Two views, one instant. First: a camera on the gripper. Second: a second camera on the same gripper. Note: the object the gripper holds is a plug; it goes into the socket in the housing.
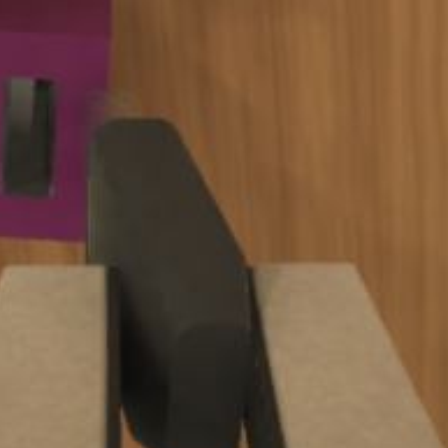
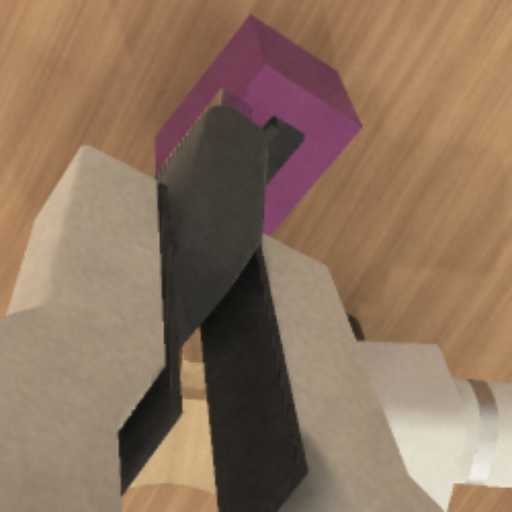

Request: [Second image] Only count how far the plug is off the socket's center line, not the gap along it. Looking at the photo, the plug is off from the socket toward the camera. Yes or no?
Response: Yes
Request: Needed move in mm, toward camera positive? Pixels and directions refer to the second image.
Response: -5.3 mm
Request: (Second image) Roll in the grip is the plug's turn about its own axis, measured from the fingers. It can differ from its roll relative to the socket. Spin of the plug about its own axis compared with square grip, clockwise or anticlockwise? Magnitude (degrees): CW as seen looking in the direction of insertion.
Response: 4.1 degrees clockwise
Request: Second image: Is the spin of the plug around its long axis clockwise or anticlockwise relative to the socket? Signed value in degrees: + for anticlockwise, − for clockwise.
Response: 0.7
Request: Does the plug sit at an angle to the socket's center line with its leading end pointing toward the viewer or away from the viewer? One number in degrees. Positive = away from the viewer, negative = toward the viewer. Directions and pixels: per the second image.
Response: 7.5
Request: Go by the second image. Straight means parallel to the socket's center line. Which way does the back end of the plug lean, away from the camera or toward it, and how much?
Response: Toward the camera, 7.5 degrees.
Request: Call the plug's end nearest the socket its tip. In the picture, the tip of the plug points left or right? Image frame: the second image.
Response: right
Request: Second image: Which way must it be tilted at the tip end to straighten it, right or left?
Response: left
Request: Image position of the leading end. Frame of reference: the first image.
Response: (105, 145)
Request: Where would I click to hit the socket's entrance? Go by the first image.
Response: (28, 138)
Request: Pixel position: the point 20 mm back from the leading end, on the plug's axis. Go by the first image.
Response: (149, 254)
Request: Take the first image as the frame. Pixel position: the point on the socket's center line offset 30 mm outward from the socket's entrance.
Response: (3, 315)
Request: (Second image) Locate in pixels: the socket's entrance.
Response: (258, 163)
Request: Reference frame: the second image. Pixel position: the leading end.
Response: (208, 134)
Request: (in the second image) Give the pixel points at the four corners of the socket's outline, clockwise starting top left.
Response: (273, 114), (307, 136), (244, 212), (210, 191)
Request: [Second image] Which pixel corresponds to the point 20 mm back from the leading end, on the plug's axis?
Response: (192, 209)
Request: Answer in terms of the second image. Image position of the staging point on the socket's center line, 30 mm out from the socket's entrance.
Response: (296, 323)
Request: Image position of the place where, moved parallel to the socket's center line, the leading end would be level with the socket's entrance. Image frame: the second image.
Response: (208, 132)
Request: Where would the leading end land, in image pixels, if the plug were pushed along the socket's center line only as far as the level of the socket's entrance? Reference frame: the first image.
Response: (105, 143)
